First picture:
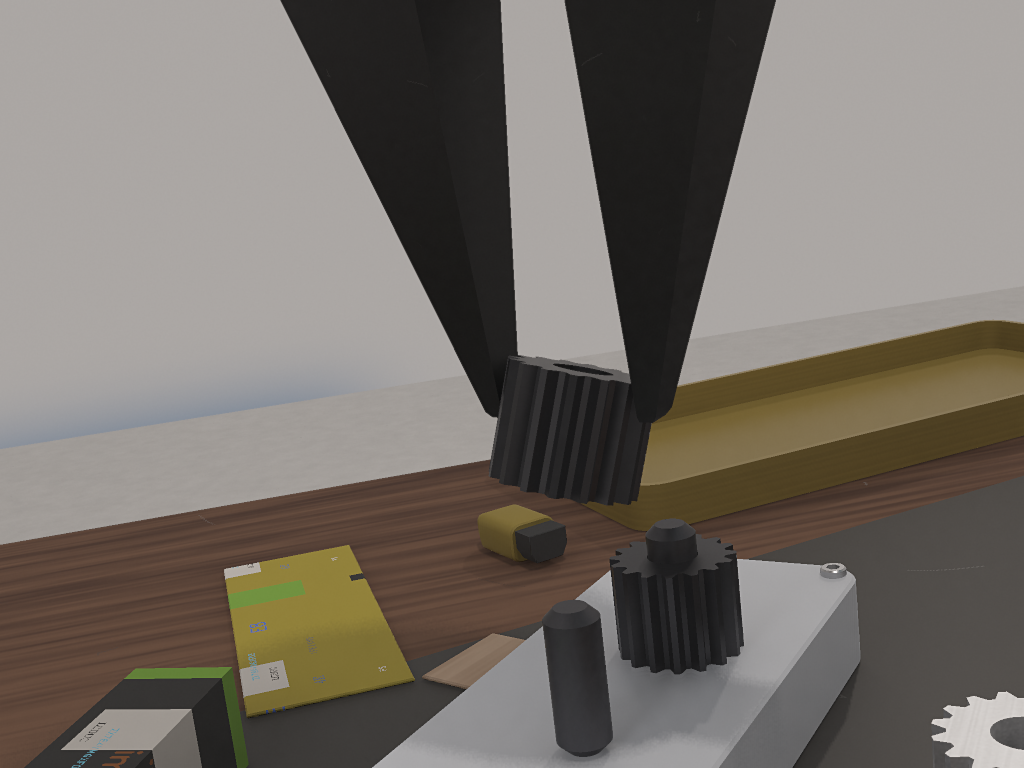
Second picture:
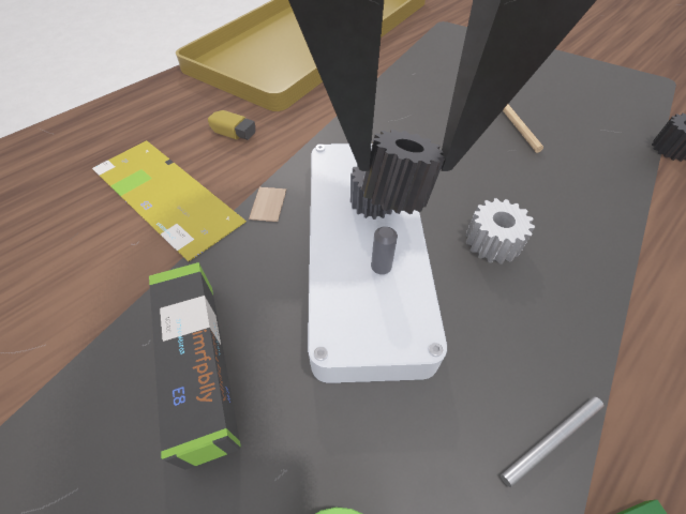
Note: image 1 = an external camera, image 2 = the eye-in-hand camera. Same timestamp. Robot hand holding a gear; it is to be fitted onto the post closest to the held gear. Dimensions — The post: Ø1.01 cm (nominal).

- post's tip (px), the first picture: (569, 606)
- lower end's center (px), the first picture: (562, 485)
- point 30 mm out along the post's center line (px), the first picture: (551, 439)
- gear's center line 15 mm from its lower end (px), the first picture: (578, 398)
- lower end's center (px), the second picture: (394, 194)
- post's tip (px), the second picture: (386, 232)
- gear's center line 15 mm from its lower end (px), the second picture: (405, 158)
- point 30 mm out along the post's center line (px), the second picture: (393, 179)
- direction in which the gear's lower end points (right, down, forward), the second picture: [-0.19, 0.75, 0.64]
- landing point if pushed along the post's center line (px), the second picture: (388, 231)
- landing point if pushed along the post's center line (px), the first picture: (575, 606)

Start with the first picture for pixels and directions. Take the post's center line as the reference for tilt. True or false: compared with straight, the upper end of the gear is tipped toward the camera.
False

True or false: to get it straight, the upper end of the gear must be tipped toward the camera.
True

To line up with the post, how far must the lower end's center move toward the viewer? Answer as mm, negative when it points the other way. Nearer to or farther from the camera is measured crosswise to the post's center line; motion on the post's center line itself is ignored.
-0.2

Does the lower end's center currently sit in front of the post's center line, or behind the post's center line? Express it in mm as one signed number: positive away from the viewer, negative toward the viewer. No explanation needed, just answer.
-0.2

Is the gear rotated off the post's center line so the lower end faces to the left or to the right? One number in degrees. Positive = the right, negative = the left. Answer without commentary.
-16

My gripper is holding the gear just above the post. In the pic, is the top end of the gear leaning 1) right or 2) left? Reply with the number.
1
